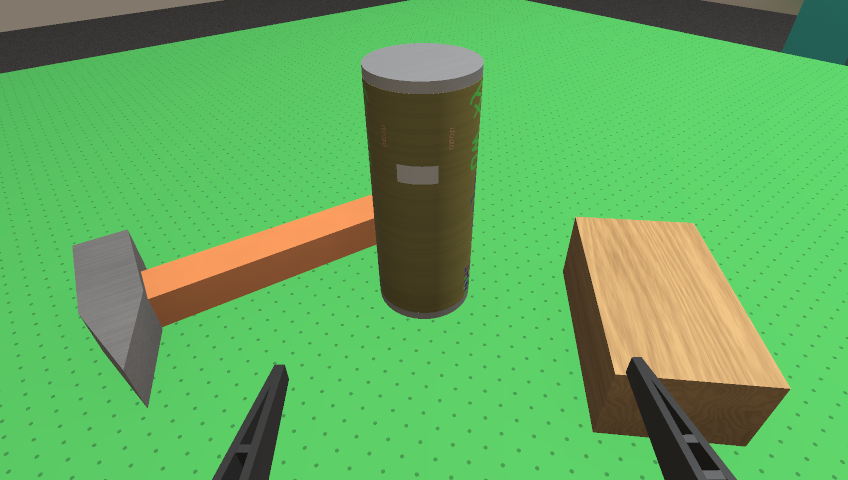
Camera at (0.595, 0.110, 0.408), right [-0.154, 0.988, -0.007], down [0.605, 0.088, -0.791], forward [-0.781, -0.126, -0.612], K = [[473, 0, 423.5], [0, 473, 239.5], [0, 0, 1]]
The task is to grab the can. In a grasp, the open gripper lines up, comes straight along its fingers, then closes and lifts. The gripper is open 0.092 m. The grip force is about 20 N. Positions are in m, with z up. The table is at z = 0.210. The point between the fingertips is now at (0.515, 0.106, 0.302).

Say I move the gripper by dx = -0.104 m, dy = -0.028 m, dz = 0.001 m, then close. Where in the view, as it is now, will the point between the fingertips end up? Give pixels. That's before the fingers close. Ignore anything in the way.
(419, 169)

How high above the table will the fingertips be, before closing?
0.093 m

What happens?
A finger catches its edge, and pushes it aside.
